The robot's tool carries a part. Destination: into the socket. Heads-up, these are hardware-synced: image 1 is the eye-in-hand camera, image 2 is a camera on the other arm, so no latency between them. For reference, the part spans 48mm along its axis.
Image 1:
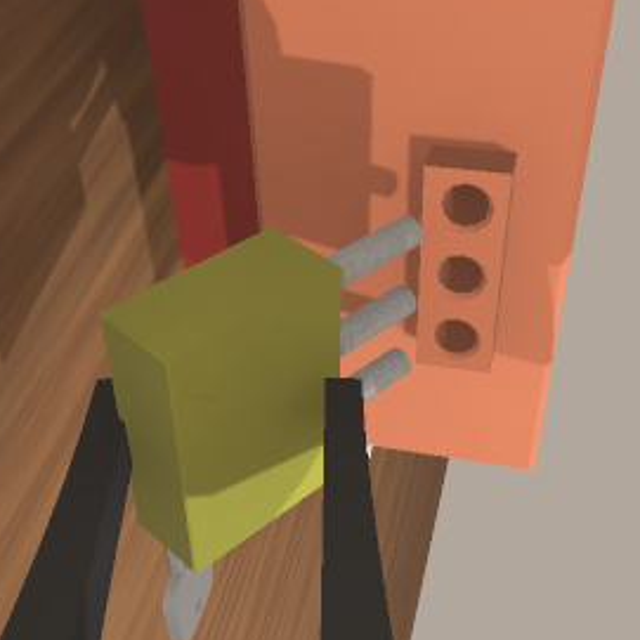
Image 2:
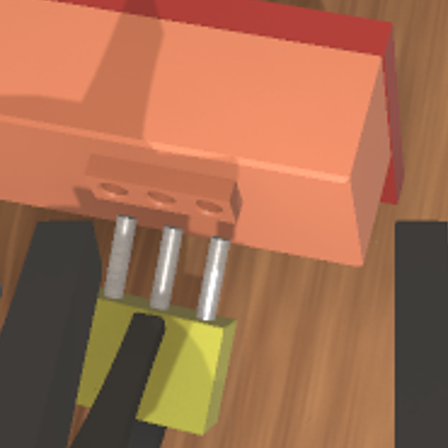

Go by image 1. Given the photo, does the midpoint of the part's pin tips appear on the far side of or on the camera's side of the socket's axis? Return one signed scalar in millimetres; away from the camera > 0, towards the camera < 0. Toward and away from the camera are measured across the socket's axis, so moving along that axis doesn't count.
4.1
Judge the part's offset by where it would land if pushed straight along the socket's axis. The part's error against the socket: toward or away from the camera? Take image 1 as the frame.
Away
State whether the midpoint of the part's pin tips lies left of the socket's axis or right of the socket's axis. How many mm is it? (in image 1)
left, 7.0 mm
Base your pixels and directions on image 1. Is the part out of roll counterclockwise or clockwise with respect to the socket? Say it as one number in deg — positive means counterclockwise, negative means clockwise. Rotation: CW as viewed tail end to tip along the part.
-1.3
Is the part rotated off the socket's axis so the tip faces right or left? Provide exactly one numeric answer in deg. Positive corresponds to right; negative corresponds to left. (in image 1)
31.4
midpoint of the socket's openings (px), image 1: [459, 277]
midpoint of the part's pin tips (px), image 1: [405, 299]
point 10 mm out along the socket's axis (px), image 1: [449, 317]
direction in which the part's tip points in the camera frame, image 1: [0.71, -0.47, 0.53]
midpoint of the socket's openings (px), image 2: [160, 199]
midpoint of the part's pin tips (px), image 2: [173, 227]
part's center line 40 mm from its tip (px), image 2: [145, 382]
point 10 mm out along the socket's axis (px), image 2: [149, 236]
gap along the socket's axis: 3.4 mm
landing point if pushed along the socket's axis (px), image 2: [177, 215]
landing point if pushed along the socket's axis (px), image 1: [409, 286]
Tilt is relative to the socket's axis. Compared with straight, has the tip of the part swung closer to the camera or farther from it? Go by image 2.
closer
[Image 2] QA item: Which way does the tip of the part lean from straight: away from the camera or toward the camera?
The tip leans 30.9° toward the camera.
